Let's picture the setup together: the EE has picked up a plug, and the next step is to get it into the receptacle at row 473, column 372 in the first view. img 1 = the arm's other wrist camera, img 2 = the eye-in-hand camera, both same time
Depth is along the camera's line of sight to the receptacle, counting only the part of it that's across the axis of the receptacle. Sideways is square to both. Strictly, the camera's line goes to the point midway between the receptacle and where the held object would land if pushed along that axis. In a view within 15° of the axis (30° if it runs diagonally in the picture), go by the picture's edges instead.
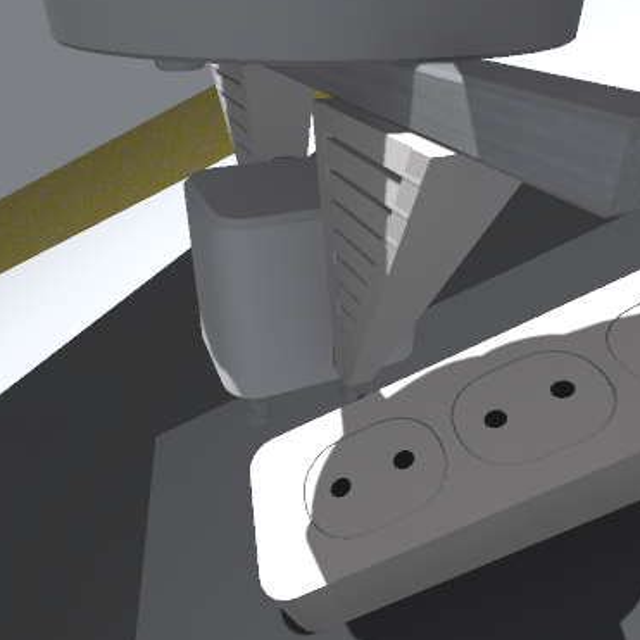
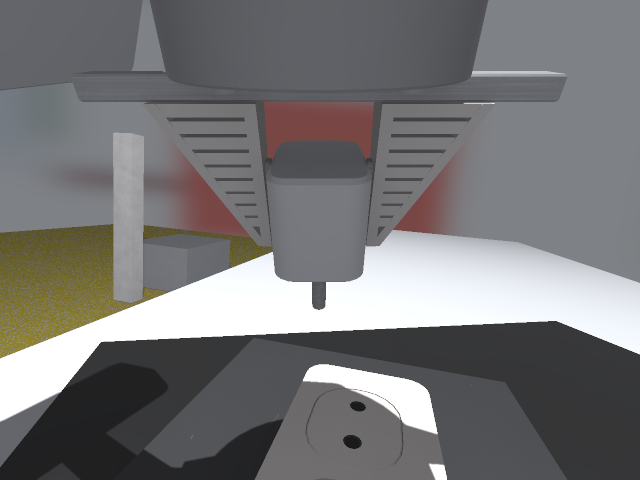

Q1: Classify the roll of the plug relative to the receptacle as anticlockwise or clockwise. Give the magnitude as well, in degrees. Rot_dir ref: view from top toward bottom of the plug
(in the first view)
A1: Anticlockwise, 13 degrees

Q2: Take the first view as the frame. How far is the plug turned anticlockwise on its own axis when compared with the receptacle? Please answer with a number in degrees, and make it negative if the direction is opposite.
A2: 13

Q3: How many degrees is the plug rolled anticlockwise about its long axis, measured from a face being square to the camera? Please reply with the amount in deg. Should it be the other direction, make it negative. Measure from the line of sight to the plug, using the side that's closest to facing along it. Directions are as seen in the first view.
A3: 21

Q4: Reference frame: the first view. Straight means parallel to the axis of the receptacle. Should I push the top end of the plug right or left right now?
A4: Left

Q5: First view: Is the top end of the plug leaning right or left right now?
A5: Right

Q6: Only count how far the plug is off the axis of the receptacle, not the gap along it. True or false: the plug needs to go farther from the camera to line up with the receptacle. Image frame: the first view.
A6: True

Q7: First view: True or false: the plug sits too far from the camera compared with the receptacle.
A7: False
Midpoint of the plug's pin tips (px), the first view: (305, 408)
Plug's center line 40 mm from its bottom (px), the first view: (303, 222)
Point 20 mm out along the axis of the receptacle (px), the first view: (344, 429)
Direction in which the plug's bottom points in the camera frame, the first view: [0.00, 0.85, 0.53]
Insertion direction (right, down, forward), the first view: [0.41, 0.72, 0.55]
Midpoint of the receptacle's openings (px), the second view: (355, 422)
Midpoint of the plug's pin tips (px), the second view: (318, 287)
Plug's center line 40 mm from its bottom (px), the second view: (318, 180)
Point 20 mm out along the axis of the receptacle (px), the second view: (360, 370)
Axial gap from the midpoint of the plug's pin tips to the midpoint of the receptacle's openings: 47.5 mm
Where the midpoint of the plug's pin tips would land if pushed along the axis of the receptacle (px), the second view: (308, 410)
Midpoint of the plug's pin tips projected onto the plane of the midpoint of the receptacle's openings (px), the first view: (386, 529)
